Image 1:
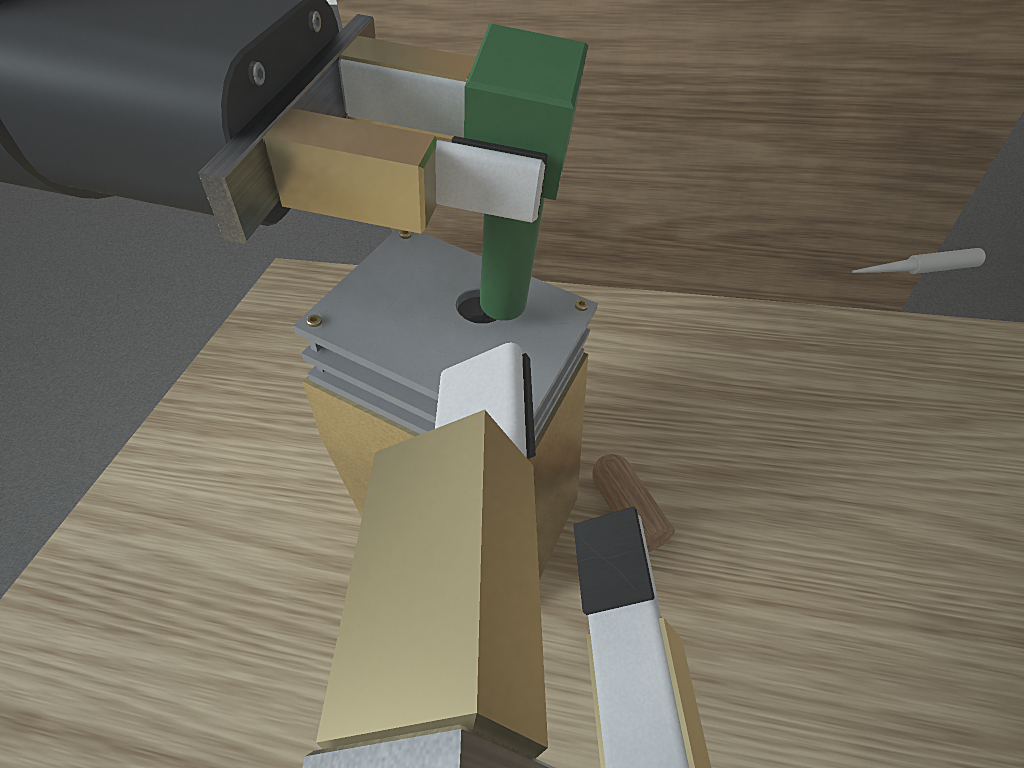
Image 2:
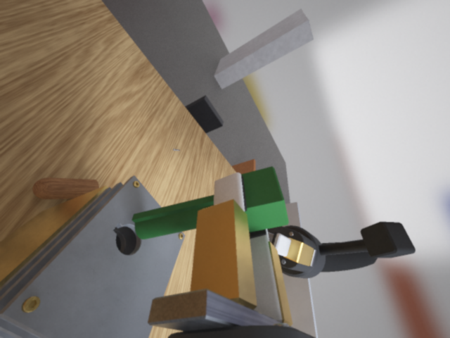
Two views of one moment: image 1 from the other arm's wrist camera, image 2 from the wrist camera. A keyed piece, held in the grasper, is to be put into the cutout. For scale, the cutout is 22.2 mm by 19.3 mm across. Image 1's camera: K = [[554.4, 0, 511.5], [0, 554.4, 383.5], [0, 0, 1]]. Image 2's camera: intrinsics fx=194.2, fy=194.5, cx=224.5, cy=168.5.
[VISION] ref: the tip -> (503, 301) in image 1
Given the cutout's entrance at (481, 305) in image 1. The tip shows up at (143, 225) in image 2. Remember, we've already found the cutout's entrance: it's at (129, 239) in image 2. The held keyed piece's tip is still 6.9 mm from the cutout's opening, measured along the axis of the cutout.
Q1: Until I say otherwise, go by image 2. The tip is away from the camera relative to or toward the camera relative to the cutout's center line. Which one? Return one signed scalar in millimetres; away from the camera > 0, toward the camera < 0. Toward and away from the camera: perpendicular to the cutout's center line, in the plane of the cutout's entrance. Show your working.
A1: Image 2: tip at (143, 225), cutout at (129, 239)
Image 1: tip at (503, 301), cutout at (481, 305)
Let g be the gap along the axis, d the offset away from image 2's camera, and s the offset downward in image 2
s ≈ -5.4 mm
In image 2 it looks 10.0 mm out along the axis: 0.66 g + 0.75 d + 0.02 s = 10.0
In image 1 it looks 2.3 mm out along the axis: 0.72 g - 0.61 d - 0.34 s = 2.3
Solving: g = 6.9 mm, d = 7.4 mm
Answer: 7.4
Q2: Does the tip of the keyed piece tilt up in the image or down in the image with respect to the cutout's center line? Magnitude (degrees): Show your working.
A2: Tip at (143, 225)
50 mm back along its center line: (211, 210)
If it were straight, that would be at (204, 204)
The difference has a component of 7.9 px down in the image
At about 1.63 px/mm, that's 7.9 / 1.63 = 4.8 mm
Its back end leans asin(4.8 / 50) = 6° that way, so its tip points up in the image
Answer: Up, 6°
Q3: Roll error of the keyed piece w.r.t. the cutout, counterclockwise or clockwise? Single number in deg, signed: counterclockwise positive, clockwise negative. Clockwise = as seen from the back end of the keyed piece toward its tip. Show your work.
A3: Across its tip, its midline runs from (139, 238) to (146, 214)
Matched to the cutout, that would run from (137, 236) to (148, 216)
So it's rolled about 16° counterclockwise
Answer: 16
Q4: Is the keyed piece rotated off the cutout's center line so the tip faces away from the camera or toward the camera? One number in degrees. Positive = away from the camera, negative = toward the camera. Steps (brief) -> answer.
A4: If it were straight, the keyed piece would be seen about 45° from end-on
It's seen about 53° from end-on
Its back end leans 53 - 45 = 8° away from the camera, so its tip points toward the camera
Answer: -8
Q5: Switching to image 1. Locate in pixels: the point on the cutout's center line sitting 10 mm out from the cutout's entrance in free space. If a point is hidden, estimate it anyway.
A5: (482, 286)
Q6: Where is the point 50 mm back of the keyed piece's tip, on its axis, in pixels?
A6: (513, 203)
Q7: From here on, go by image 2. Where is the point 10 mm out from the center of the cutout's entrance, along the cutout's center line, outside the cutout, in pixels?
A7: (140, 235)
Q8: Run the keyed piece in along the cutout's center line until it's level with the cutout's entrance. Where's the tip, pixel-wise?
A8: (136, 228)
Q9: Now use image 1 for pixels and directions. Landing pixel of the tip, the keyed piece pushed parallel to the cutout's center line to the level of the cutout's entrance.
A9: (501, 313)
